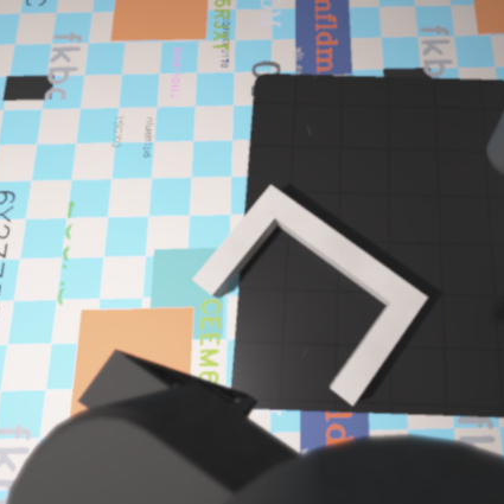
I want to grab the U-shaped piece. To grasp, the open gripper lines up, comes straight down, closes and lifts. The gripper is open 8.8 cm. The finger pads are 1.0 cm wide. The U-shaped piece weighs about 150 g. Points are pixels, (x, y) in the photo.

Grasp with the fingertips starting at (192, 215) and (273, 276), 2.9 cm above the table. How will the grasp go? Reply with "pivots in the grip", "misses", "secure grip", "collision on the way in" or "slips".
misses
